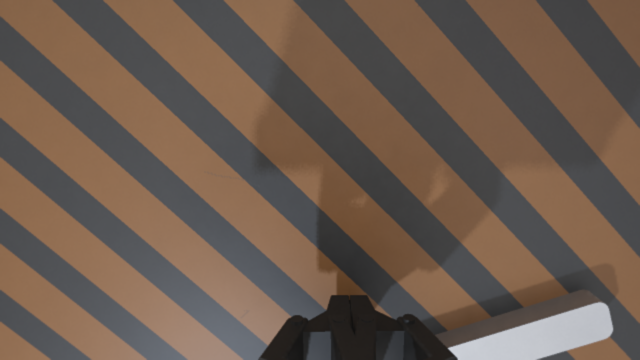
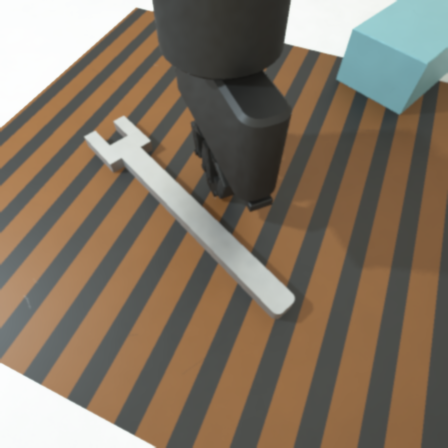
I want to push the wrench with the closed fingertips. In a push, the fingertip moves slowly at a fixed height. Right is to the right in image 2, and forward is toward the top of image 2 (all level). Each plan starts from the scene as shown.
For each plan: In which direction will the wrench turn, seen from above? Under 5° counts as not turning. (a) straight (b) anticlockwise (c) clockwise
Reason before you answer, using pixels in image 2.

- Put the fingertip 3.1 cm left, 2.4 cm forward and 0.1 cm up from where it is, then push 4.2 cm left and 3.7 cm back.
Center of mass: (173, 197)
Path: (183, 161) to (123, 198)
Looking along the push, its line passes 2.3 cm right of the center of mass.
Pushing on the right turns it counterclockwise.
Answer: b

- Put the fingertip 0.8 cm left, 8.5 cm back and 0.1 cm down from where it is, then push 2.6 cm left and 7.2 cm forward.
Center of mass: (173, 197)
Path: (207, 291) to (175, 200)
Looking along the push, its line passes 0.1 cm right of the center of mass.
The fingertip meets that side 68° from head-on, so it slides along it, and the force ends up right of the center of mass.
That turns it counterclockwise.
Answer: b
